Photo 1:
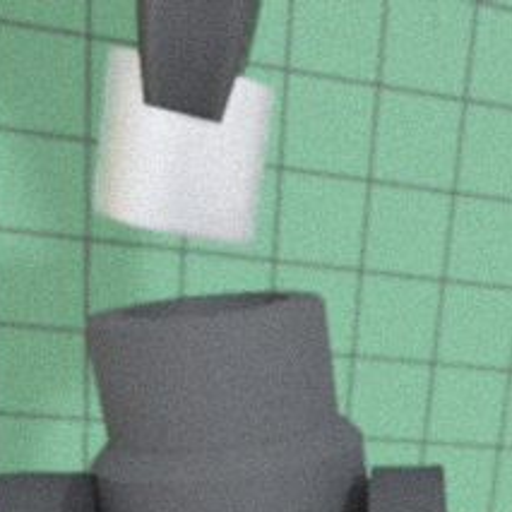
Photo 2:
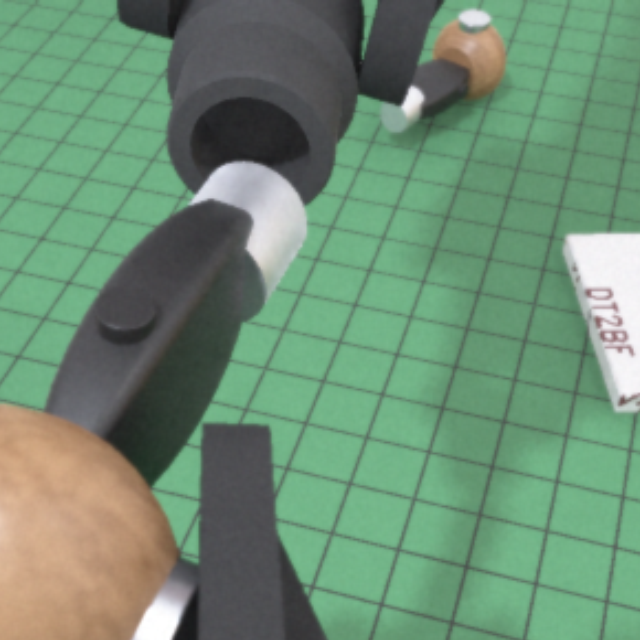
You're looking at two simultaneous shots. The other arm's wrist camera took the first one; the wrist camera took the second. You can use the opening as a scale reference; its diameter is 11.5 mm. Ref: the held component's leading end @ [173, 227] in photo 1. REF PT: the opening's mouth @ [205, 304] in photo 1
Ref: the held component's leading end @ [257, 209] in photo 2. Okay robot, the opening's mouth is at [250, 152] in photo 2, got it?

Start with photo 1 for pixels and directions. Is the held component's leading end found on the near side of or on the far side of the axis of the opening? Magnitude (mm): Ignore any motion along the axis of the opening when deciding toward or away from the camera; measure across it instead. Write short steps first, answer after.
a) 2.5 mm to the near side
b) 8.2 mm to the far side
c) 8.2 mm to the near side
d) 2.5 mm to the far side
Photo 1: tip at [173, 227], opening at [205, 304]
Photo 2: tip at [257, 209], opening at [250, 152]
Let g be the gap along the axis, d the offset away from photo 1's camera, and s the offset to the right in photo 1
s ≈ -1.3 mm
In photo 1 it looks 5.3 mm out along the axis: 1.0 g + 0.1 d = 5.3
In photo 2 it looks 4.8 mm out along the axis: 0.6 g + 0.79 d + 0.14 s = 4.8
Solving: g = 5.1 mm, d = 2.5 mm
Answer: d

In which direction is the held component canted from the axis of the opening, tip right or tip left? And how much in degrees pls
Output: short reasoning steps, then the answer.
Tip at [173, 227]
10 mm back along its center line: [193, 71]
If it were straight, that would be at [146, 67]
The difference has a component of 45.4 px right
At about 15.7 px/mm, that's 45.4 / 15.7 = 2.9 mm
Its back end leans asin(2.9 / 10) = 17° that way, so its tip points left
Answer: left, 17°
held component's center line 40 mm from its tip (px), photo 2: [41, 524]
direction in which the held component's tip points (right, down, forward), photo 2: [0.38, -0.75, 0.54]
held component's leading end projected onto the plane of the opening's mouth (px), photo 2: [263, 175]
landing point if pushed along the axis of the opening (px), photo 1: [186, 302]
